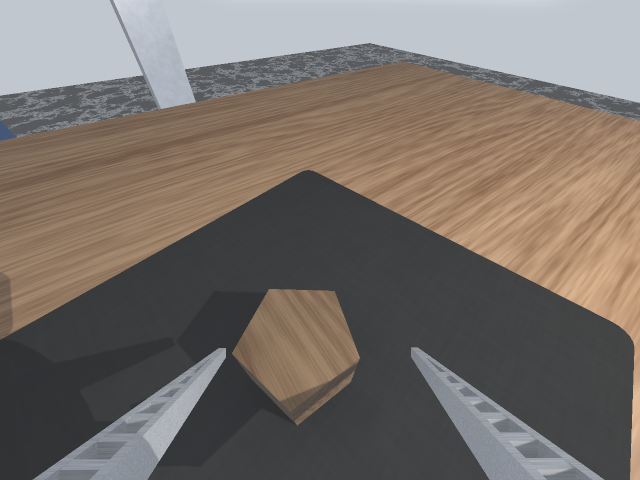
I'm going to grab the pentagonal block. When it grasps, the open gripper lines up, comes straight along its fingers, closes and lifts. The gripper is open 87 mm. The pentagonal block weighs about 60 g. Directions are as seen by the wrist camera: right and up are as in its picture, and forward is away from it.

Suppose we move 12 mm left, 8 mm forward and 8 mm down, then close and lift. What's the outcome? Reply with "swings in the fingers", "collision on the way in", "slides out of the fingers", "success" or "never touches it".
success

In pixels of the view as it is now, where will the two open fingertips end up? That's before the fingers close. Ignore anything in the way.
[207, 359] and [380, 359]
